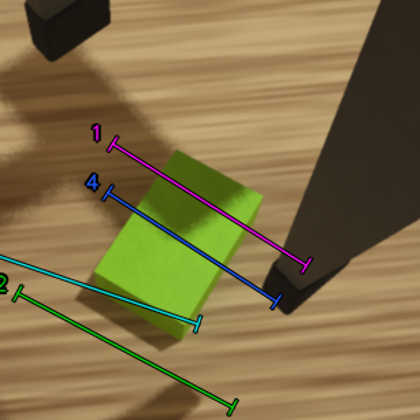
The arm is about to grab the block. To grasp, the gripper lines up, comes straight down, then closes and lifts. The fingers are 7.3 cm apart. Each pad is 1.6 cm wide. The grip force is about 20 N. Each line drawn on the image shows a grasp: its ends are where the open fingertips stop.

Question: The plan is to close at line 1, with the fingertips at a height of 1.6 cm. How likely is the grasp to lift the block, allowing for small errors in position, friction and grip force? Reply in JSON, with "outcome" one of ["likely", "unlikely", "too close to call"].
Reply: {"outcome": "likely"}
